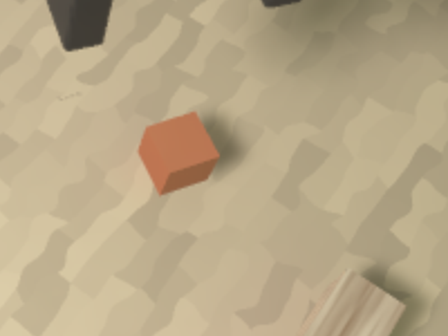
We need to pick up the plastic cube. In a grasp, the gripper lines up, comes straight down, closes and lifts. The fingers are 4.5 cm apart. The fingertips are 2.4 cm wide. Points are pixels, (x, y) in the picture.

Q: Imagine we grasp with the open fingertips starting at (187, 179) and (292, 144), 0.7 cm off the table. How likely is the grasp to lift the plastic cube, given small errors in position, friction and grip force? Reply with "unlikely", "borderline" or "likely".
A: unlikely
